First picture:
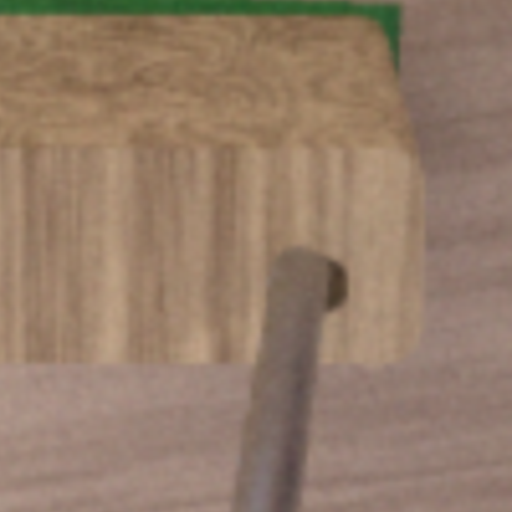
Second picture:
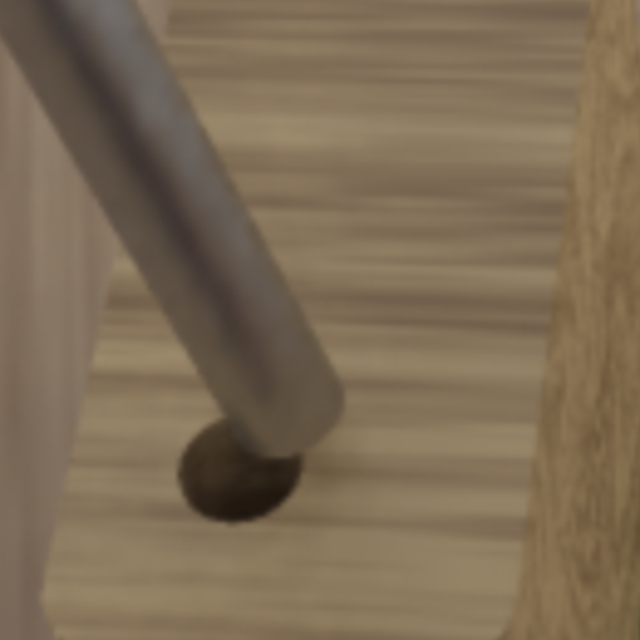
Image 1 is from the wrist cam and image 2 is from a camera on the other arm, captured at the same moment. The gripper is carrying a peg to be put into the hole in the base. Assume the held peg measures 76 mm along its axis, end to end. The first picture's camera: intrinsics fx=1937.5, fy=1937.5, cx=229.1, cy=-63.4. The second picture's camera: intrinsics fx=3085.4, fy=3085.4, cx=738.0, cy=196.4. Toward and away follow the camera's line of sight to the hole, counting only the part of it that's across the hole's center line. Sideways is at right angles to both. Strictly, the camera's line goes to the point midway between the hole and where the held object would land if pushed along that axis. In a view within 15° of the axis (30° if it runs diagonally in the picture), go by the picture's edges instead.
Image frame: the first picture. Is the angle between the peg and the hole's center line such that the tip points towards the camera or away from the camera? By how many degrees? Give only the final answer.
Towards, 10°
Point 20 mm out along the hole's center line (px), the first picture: [327, 367]
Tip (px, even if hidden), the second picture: [294, 420]
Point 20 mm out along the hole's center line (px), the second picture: [162, 266]
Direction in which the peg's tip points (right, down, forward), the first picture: [0.12, -0.41, 0.90]
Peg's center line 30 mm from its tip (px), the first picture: [274, 445]
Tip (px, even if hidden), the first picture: [301, 266]
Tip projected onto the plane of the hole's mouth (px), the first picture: [300, 259]
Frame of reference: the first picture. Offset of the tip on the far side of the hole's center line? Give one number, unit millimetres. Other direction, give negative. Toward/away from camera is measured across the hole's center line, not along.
-3.2
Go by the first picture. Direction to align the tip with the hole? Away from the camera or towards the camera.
Away
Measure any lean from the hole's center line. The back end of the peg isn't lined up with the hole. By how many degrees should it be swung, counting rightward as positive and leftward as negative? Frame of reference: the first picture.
+8°
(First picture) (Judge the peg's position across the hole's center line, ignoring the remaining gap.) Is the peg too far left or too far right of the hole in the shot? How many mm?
Left, 1.7 mm
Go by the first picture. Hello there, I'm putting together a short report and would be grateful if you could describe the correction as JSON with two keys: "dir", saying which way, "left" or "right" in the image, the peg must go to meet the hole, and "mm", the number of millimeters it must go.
{"dir": "right", "mm": 1.7}
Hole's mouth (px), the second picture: [240, 467]
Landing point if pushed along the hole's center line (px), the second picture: [300, 437]
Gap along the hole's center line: 1.9 mm
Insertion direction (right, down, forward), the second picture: [0.06, 0.56, 0.82]
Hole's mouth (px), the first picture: [318, 285]
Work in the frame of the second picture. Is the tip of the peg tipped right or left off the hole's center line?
Right
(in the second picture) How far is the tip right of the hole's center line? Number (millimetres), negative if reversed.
3.6
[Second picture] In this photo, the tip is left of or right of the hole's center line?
Right
